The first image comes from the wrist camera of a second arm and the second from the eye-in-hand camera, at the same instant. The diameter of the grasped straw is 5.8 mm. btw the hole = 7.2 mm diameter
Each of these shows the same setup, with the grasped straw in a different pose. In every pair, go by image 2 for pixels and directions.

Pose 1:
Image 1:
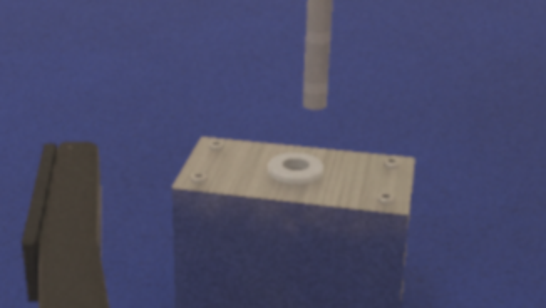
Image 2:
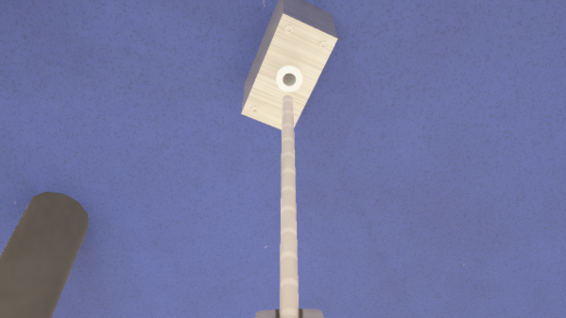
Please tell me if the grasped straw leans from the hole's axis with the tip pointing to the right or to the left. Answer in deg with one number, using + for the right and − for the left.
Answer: 1
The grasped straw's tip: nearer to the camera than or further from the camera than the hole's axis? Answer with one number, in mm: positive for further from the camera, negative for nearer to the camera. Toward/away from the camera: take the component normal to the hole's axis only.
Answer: 3.9

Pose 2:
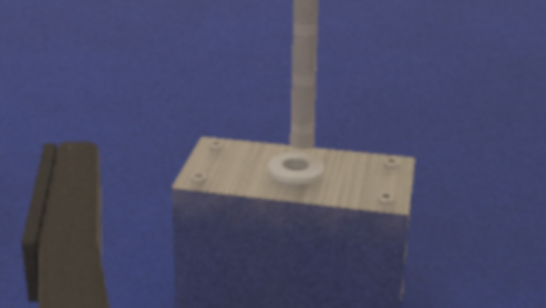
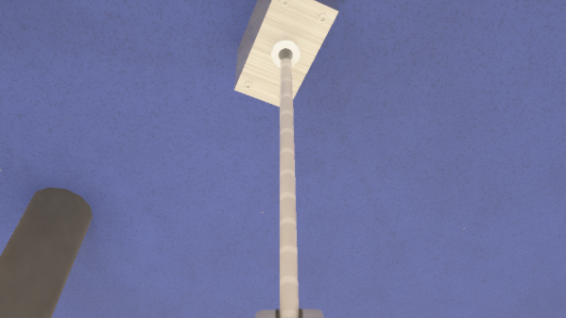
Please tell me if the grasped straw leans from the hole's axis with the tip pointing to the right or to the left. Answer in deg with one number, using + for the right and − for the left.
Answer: 0
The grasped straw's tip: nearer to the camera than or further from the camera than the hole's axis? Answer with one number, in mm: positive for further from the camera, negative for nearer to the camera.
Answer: 1.5
